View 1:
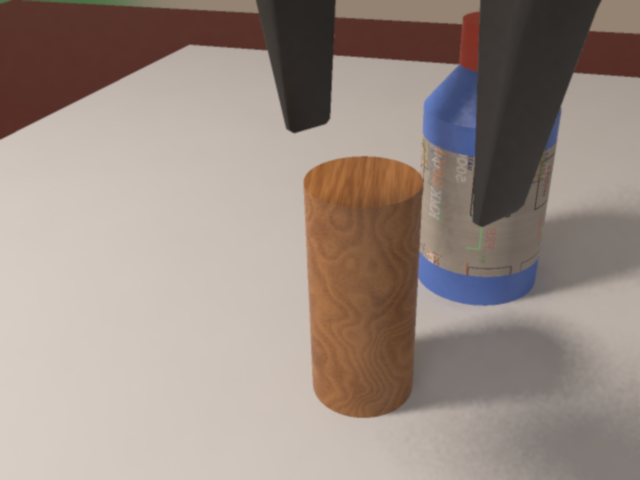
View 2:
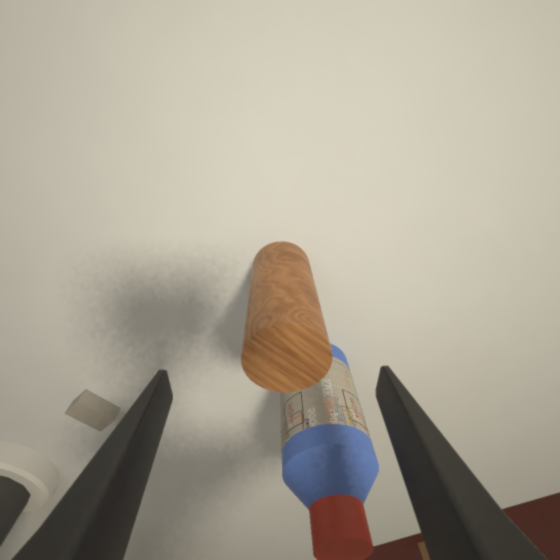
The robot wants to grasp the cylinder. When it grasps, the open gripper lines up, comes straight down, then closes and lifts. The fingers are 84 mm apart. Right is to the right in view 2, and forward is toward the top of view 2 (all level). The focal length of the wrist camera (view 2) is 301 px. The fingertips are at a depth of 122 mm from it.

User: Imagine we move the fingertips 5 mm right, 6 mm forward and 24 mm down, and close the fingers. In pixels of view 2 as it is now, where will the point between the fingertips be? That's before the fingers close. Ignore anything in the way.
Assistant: (284, 331)

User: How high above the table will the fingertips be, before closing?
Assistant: 64 mm

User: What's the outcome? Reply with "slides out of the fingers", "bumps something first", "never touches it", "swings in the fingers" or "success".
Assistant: success

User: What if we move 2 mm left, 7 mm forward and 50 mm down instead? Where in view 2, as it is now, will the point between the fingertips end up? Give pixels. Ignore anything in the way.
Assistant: (269, 299)

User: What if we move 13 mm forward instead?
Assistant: (274, 356)
